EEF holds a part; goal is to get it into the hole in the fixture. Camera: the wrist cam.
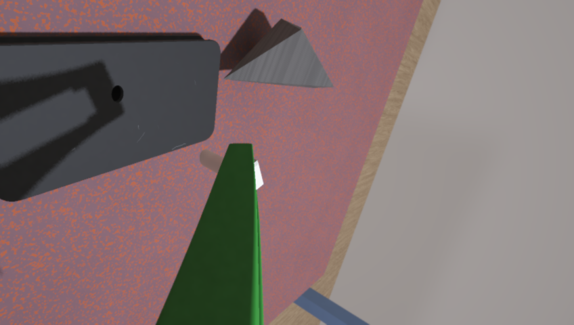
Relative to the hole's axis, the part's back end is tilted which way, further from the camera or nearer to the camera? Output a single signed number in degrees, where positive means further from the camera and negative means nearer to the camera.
-10
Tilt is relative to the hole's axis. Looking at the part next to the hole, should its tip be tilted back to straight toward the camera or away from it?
Its tip should be tilted back toward the camera.
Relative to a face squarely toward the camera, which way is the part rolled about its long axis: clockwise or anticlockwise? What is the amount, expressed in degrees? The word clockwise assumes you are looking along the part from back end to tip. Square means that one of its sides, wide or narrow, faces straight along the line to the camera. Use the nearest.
34° clockwise
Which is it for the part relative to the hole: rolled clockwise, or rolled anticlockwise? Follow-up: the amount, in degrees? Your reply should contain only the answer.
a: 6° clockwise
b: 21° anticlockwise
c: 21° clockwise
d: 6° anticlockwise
b
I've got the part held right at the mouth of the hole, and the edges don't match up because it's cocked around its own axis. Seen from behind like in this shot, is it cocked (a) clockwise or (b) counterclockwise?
b
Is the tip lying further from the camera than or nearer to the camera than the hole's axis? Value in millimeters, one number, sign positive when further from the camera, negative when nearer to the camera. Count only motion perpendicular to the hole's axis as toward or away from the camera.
3.8
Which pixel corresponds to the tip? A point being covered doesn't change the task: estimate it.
[206, 158]
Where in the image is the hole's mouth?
[117, 93]
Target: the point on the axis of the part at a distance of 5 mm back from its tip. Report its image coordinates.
[213, 162]
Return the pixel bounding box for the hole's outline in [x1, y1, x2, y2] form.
[111, 85, 123, 102]
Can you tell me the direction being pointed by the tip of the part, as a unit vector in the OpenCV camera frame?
[-0.74, -0.33, 0.59]
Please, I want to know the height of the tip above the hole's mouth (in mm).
60.8
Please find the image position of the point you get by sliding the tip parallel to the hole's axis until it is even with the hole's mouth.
[116, 111]
